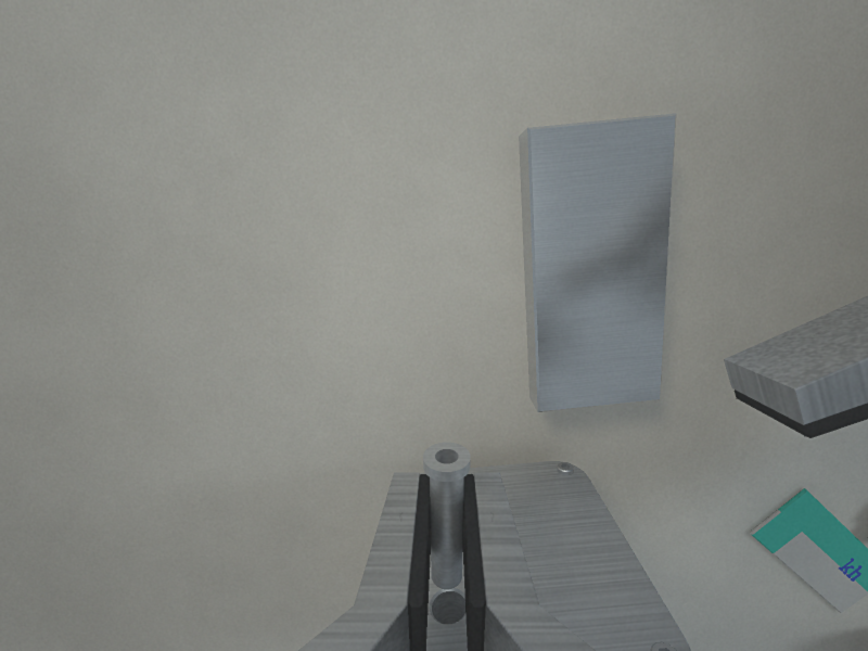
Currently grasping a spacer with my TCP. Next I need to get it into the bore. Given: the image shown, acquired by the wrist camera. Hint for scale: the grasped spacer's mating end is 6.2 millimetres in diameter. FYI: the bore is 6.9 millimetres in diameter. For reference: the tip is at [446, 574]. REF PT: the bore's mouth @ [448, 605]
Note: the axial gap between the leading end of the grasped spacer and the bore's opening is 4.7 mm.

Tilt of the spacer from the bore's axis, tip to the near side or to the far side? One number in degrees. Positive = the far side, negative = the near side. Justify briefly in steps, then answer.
Tip at [446, 574]
20 mm back along its center line: [446, 494]
If it were straight, that would be at [438, 489]
The difference has a component of 4.7 px to the near side
At about 3.56 px/mm, that's 4.7 / 3.56 = 1.3 mm
Its tail end leans asin(1.3 / 20) = 4° that way, so its tip points to the far side
=> 4
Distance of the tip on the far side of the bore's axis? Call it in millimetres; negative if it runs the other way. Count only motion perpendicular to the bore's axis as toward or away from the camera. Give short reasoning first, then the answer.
Tip at [446, 574], bore at [448, 605]
Gap along the axis ≈ 4.7 mm
Pushed straight in, it lands at [448, 593]
Its miss has a component of 11.8 px to the far side
Scale that way ≈ 4.6 px/mm
Offset = 11.8 / 4.6 = 2.6 mm
=> 2.6
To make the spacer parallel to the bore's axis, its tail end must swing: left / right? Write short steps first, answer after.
Tip at [446, 574]
20 mm back along its center line: [446, 494]
If it were straight, that would be at [438, 489]
The difference has a component of 8.0 px right
At about 5.4 px/mm, that's 8.0 / 5.4 = 1.5 mm
Its tail end leans asin(1.5 / 20) = 4° that way, so its tip points left
=> left
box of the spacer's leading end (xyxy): [431, 561, 462, 589]
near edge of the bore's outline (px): [450, 622]
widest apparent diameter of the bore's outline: 35 px
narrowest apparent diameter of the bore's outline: 32 px
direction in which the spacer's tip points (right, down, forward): [0.00, 0.95, 0.33]
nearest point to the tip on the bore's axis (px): [447, 586]
